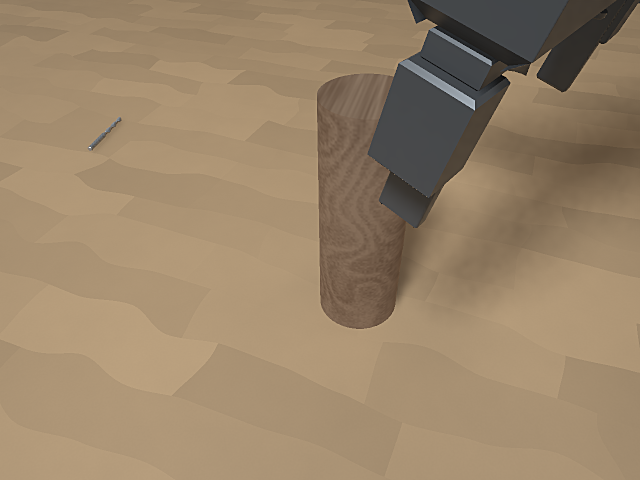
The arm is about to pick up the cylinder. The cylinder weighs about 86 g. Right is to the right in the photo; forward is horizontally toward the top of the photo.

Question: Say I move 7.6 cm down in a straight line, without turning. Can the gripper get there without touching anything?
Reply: Yes
